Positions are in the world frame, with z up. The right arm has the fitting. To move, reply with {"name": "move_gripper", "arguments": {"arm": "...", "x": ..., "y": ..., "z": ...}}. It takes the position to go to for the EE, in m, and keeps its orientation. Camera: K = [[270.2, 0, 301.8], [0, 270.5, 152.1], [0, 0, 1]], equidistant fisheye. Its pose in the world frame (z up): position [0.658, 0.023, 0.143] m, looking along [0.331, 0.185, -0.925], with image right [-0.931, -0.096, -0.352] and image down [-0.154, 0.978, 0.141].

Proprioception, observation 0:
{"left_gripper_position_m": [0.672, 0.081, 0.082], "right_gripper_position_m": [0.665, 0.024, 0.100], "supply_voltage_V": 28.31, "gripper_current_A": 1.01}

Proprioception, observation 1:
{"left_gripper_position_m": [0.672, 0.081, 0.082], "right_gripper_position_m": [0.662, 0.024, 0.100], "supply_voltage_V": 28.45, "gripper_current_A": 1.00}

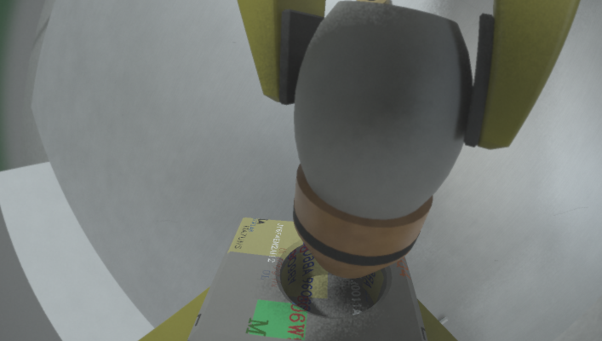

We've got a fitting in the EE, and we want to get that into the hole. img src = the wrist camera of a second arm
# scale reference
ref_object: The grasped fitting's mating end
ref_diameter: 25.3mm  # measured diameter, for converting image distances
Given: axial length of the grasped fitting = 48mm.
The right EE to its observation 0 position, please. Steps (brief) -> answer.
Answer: Now at [0.662, 0.024, 0.100]
Move by [0.003, 0.000, 0.000]
x: 0.662 + 0.003 = 0.665
y: 0.024 + 0.000 = 0.024
z: 0.100 + 0.000 = 0.100
Answer: {"name": "move_gripper", "arguments": {"arm": "right", "x": 0.665, "y": 0.024, "z": 0.100}}
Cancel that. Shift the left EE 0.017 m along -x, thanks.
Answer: {"name": "move_gripper", "arguments": {"arm": "left", "x": 0.655, "y": 0.081, "z": 0.082}}
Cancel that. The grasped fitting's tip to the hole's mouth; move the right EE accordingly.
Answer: {"name": "move_gripper", "arguments": {"arm": "right", "x": 0.664, "y": 0.031, "z": 0.098}}
